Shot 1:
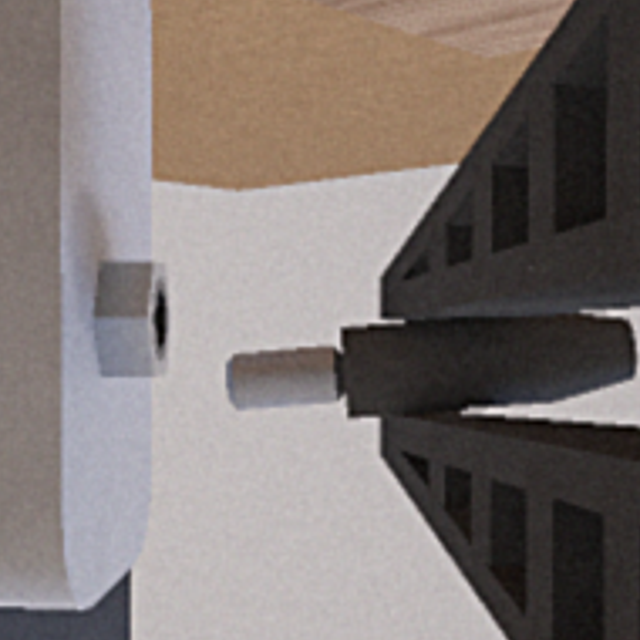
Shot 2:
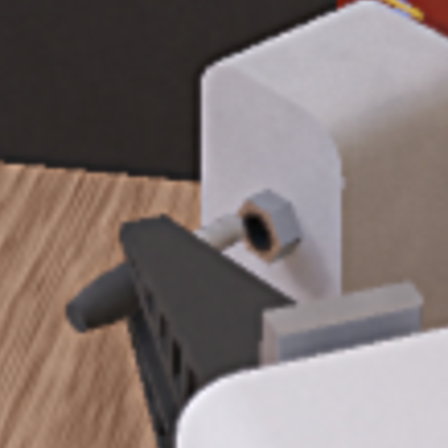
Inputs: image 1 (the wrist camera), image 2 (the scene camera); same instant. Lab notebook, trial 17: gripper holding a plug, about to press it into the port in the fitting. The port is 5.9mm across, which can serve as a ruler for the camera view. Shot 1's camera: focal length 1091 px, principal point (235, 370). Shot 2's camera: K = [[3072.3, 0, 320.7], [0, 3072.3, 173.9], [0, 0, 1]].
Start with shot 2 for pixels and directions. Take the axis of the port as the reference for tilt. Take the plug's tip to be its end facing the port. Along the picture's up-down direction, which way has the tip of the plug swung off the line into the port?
Upward
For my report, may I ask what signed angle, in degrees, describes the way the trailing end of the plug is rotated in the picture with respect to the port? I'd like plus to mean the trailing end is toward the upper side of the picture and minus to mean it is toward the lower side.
-3.8°
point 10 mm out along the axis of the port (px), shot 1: (261, 319)
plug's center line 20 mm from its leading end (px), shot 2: (151, 274)
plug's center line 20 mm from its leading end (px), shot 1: (440, 364)
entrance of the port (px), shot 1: (160, 319)
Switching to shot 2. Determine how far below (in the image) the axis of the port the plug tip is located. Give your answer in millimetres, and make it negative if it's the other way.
-2.6
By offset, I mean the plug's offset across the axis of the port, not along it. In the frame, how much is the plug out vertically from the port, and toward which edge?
2.6 mm, toward the top edge
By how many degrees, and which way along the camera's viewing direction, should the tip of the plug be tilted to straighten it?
3.4° away from the camera
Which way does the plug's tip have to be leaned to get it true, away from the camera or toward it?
Away
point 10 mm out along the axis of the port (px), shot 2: (215, 252)
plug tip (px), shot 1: (228, 382)
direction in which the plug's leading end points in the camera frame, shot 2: [0.74, -0.43, 0.52]
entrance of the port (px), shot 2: (257, 231)
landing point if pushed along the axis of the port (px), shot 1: (154, 382)
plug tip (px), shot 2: (238, 224)
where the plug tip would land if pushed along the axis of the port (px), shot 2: (268, 210)
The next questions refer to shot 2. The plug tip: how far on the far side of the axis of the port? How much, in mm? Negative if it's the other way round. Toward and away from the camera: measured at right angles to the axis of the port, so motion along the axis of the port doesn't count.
-6.2
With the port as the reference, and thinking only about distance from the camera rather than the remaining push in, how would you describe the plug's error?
Closer to the camera than the target
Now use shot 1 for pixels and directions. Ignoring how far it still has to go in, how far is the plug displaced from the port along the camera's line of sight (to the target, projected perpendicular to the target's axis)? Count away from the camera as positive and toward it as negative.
-2.8 mm
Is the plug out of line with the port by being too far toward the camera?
Yes
